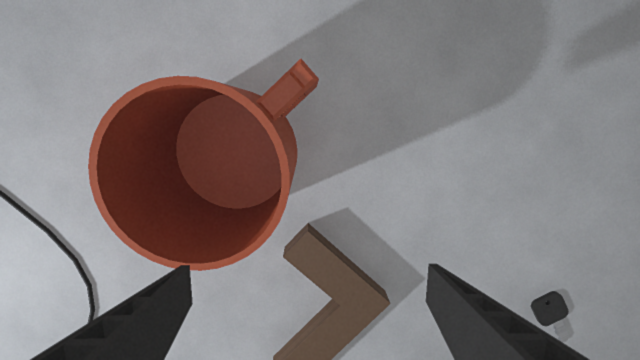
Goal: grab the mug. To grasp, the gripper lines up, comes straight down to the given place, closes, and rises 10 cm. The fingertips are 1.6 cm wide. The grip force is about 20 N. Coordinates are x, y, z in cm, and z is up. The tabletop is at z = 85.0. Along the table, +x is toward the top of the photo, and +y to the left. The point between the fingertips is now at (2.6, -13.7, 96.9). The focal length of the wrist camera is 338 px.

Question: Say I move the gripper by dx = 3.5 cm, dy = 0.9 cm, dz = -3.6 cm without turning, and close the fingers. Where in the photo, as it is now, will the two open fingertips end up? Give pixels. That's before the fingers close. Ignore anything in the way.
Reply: (192, 175) and (386, 175)

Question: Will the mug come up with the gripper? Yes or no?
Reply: Yes

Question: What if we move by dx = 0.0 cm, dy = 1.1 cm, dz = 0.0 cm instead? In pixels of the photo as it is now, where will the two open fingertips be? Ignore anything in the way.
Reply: (162, 285) and (399, 283)

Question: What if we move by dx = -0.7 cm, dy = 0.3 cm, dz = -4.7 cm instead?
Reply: (218, 250) and (390, 249)
